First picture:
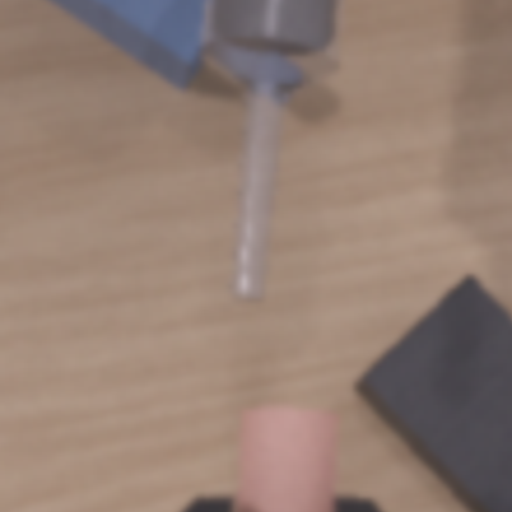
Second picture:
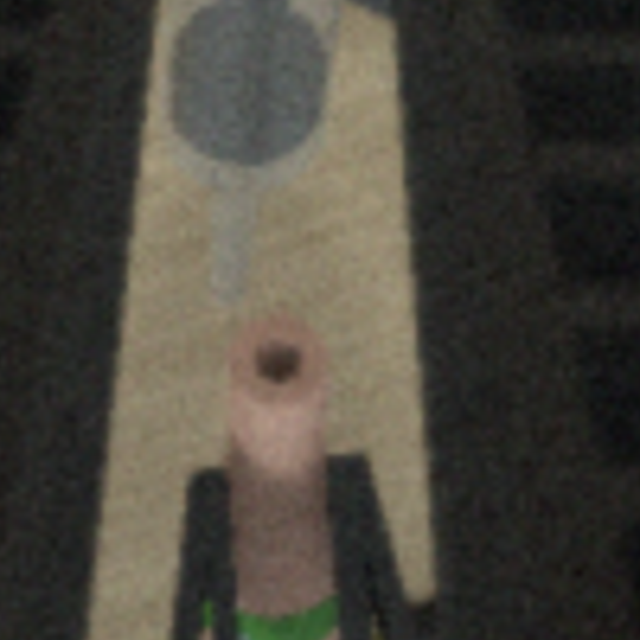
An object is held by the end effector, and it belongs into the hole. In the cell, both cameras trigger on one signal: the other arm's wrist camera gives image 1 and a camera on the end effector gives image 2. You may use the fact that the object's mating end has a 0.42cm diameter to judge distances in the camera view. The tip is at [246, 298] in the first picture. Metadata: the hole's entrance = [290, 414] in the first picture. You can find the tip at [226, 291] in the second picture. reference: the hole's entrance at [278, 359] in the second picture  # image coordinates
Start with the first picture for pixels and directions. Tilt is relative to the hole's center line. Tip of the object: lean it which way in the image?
Right
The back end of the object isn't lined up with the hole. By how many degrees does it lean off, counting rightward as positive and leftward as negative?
+3°
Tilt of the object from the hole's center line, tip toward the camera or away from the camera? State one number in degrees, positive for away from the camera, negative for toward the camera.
0
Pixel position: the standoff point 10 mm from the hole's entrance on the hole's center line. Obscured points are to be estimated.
[294, 314]
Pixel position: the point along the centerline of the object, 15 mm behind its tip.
[261, 149]
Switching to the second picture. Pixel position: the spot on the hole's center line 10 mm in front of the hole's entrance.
[280, 297]
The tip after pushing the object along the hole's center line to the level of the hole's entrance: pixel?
[227, 362]
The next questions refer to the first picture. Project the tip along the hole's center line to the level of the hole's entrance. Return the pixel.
[242, 412]
